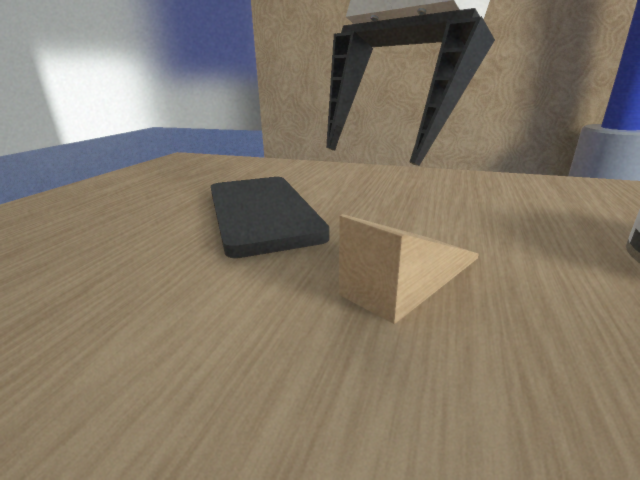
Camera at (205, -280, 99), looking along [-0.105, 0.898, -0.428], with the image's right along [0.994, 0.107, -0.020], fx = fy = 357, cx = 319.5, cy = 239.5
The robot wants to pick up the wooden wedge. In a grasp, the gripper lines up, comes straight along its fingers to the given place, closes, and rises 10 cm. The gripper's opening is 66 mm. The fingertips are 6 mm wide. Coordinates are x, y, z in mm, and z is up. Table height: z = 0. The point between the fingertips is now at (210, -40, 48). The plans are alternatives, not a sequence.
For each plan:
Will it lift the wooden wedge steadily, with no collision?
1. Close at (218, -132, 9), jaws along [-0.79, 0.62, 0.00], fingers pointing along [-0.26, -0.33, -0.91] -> Yes.
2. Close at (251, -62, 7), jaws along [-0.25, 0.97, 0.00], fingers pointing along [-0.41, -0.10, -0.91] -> No.
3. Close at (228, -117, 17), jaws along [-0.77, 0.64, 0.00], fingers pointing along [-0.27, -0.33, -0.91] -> Yes.
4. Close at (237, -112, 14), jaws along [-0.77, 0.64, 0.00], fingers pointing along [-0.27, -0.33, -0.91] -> Yes.
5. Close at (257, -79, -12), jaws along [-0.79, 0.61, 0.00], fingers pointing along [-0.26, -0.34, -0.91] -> No.
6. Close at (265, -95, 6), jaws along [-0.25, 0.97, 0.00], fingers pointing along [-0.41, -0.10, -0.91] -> No.
